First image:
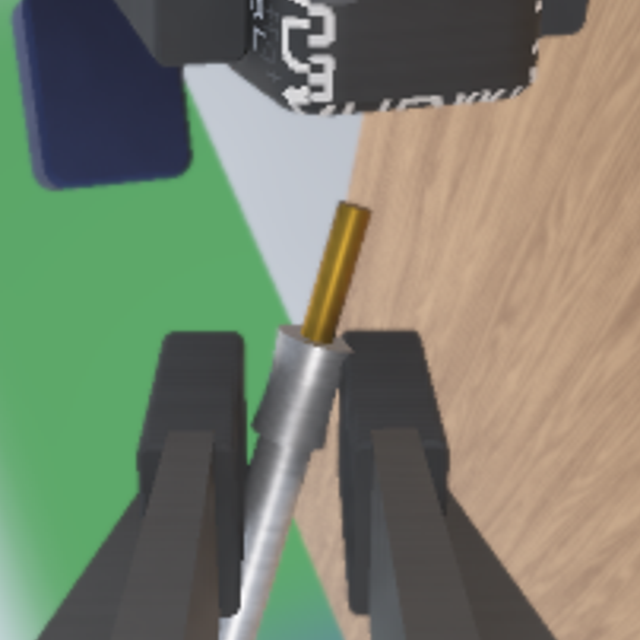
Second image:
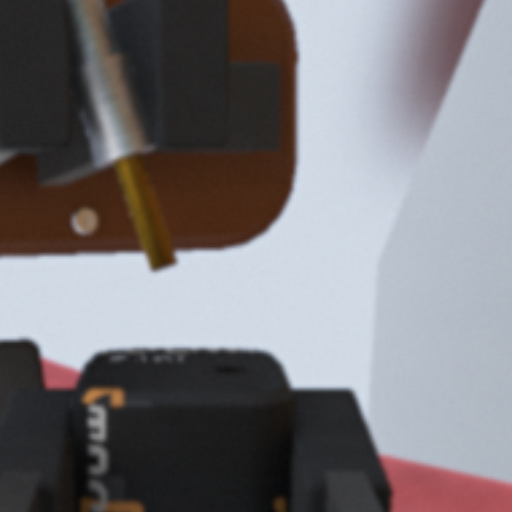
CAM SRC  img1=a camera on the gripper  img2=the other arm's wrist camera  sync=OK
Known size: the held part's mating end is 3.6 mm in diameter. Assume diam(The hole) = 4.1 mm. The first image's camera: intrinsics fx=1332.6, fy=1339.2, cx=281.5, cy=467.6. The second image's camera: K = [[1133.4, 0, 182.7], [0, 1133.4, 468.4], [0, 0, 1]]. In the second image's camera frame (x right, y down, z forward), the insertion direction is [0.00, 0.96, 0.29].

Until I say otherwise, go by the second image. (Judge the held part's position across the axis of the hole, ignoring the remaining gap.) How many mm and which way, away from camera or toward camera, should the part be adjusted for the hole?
3.5 mm toward the camera.

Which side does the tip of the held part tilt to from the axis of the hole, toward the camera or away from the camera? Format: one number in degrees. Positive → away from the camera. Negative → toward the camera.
-4.0

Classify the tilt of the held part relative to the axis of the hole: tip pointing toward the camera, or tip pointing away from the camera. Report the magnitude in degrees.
4.0° toward

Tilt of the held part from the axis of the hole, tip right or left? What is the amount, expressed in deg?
18.7° right

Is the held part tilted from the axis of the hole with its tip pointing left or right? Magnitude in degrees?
18.7° right
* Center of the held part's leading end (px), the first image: [355, 205]
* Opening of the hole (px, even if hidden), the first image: [421, 70]
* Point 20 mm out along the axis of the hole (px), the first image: [414, 263]
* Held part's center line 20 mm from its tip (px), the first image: [300, 393]
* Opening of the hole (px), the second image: [231, 369]
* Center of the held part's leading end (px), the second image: [164, 268]
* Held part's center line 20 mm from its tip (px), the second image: [110, 105]
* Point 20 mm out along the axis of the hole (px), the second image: [234, 200]
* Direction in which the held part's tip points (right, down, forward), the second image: [0.32, 0.92, 0.21]
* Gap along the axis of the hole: 11.8 mm
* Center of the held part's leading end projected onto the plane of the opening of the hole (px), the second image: [165, 363]
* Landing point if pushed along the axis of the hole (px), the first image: [357, 85]

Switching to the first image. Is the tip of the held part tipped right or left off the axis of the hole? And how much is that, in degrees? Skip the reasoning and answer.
15.6° right

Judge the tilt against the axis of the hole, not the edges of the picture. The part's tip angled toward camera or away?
away

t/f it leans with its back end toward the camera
true
